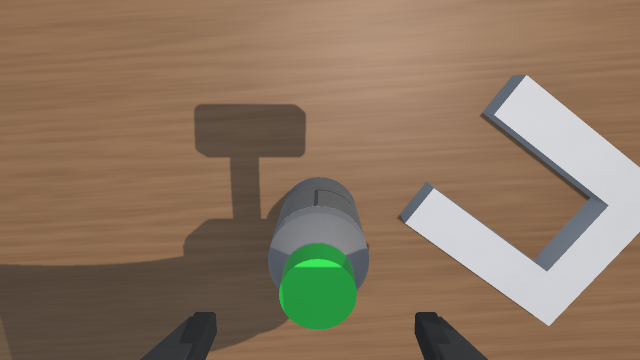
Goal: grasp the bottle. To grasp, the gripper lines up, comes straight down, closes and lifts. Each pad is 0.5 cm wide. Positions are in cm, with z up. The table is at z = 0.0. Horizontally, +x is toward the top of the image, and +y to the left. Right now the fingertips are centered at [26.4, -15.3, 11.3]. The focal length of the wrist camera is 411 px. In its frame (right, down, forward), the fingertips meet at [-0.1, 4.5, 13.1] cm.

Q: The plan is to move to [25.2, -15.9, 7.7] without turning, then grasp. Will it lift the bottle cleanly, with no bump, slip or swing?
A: No

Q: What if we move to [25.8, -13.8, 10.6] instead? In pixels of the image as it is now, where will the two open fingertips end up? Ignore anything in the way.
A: [178, 328] and [364, 328]

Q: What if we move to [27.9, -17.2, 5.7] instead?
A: [288, 222] and [430, 222]

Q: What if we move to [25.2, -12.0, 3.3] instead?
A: [192, 255] and [314, 255]

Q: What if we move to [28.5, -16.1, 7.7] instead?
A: [255, 224] and [415, 224]
